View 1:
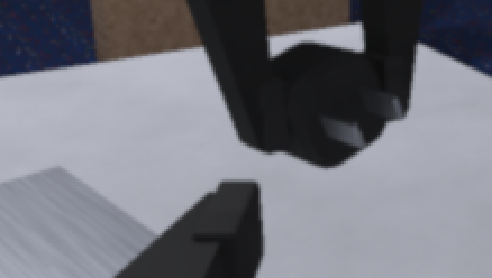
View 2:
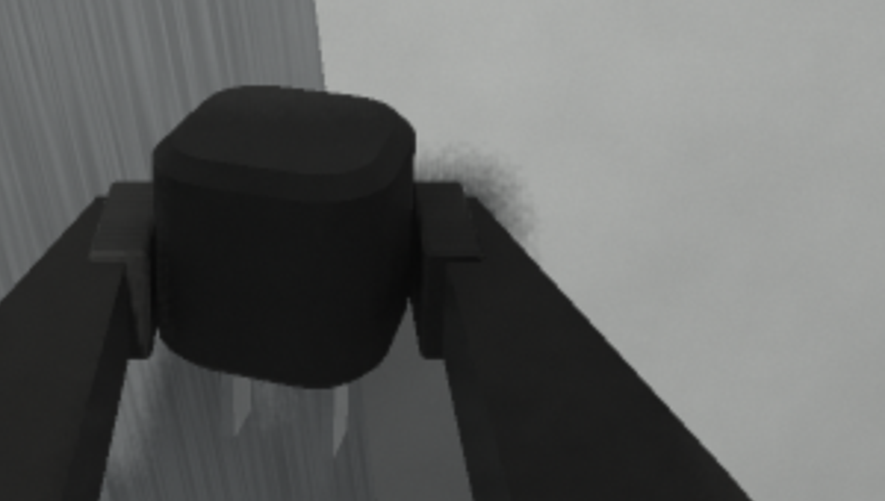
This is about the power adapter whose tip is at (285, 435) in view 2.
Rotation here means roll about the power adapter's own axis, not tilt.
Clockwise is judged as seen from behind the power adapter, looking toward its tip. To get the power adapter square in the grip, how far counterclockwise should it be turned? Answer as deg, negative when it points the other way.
+18.1
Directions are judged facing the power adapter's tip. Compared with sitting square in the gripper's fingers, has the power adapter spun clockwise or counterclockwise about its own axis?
counterclockwise
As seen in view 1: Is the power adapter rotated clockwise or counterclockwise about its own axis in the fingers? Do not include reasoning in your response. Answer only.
counterclockwise
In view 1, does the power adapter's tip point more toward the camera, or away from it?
toward
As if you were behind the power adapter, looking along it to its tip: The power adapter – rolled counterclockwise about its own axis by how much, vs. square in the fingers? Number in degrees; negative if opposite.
-18.1
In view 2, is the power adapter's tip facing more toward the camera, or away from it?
away
